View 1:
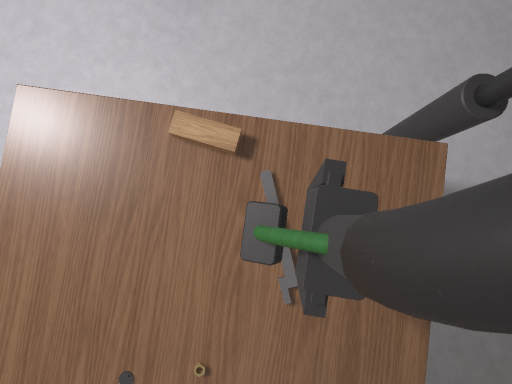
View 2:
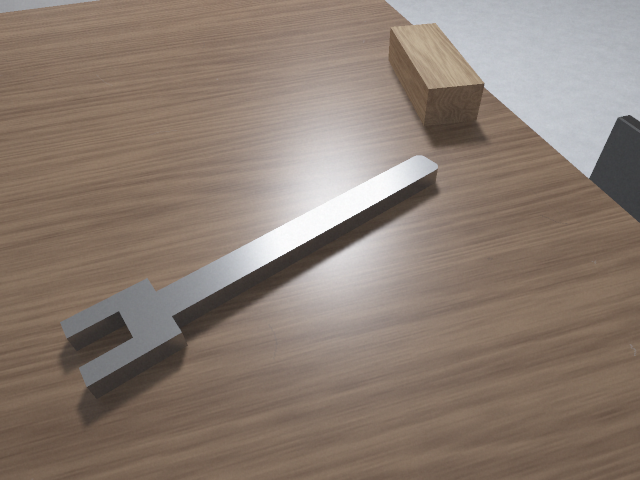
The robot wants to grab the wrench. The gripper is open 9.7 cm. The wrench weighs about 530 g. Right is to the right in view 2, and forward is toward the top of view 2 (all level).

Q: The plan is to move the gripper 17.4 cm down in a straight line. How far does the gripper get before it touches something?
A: About 16.4 cm
